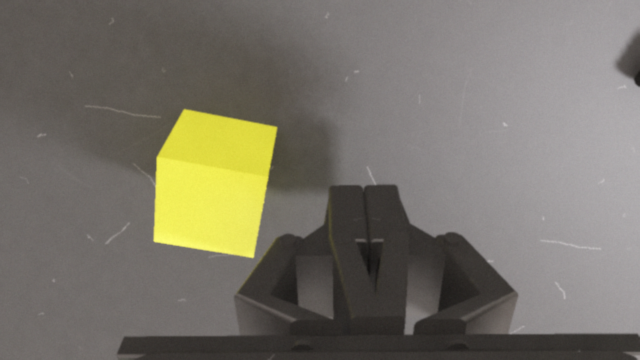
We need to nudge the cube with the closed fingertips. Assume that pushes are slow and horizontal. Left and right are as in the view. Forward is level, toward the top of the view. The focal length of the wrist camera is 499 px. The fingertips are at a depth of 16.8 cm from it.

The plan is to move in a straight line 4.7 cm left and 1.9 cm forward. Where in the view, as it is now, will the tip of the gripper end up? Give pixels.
(218, 168)

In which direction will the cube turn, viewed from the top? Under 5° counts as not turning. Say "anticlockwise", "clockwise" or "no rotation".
anticlockwise
